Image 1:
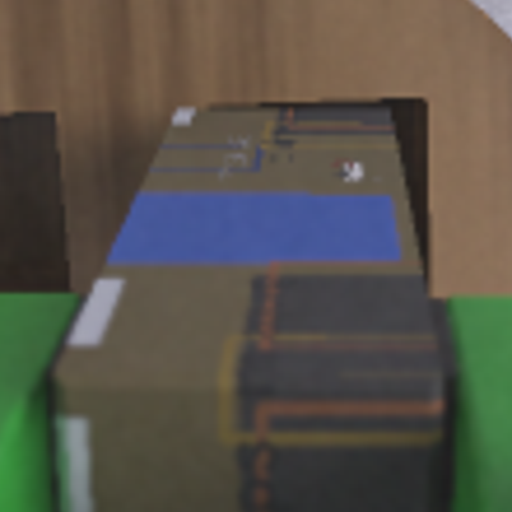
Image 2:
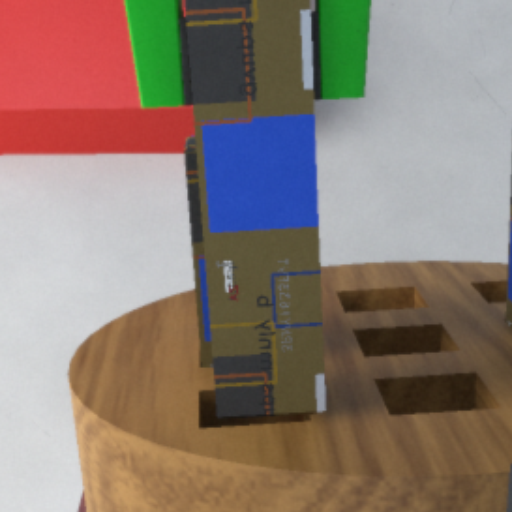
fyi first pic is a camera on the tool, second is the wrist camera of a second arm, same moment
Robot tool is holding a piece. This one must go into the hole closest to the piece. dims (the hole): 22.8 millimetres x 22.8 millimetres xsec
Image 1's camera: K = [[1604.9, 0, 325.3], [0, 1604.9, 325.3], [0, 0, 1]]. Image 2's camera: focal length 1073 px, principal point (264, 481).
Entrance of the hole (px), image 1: (321, 208)
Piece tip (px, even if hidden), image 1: (284, 211)
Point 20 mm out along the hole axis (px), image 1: (320, 251)
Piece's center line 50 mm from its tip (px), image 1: (268, 374)
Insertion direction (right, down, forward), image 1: [0.00, -0.27, 0.96]
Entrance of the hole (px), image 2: (252, 405)
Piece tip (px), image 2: (271, 401)
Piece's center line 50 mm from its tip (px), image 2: (256, 154)
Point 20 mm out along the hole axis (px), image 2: (247, 312)
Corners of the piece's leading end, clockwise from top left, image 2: (224, 389), (317, 384), (322, 413), (221, 419)
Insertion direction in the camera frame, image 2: [0.05, 0.91, 0.41]
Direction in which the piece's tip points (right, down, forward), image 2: [0.06, 0.93, 0.37]
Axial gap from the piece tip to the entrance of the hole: 0.07 cm
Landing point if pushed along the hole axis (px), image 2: (271, 403)
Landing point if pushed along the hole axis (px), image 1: (284, 210)

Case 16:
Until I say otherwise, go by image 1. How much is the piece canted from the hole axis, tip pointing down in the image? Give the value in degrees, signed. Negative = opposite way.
-3

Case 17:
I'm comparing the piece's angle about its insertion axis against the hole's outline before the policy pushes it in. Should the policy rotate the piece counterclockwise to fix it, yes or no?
Yes.

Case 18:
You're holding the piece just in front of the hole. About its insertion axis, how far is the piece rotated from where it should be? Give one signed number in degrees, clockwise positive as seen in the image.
+2°

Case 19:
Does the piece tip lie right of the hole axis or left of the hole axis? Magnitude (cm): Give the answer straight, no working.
Left, 0.39 cm
